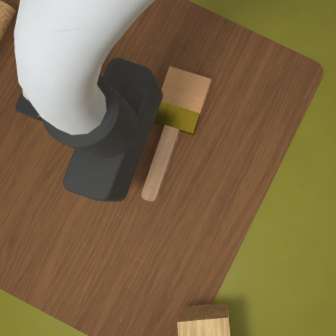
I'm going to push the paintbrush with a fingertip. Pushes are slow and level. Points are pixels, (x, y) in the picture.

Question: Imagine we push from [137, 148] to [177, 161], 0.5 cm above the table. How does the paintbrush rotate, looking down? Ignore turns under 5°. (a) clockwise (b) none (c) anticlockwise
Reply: c

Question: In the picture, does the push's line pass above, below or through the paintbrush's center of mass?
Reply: Below it

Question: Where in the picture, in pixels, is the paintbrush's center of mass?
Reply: [174, 122]

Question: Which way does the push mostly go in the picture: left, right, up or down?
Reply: right
